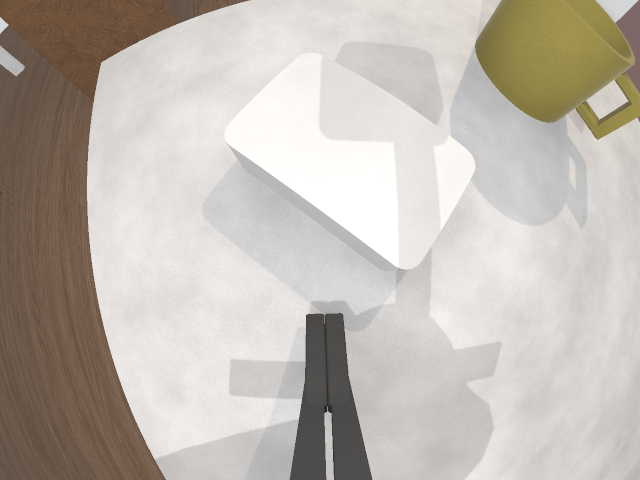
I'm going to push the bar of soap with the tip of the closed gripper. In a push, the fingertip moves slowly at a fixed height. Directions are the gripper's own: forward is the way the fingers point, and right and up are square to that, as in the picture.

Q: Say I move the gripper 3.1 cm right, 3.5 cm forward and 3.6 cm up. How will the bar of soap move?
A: It slides, and turns counterclockwise by about 25° (seen from above).

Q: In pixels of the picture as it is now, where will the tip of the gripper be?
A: (390, 204)

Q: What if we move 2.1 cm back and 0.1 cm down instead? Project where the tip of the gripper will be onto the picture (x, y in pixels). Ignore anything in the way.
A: (326, 362)
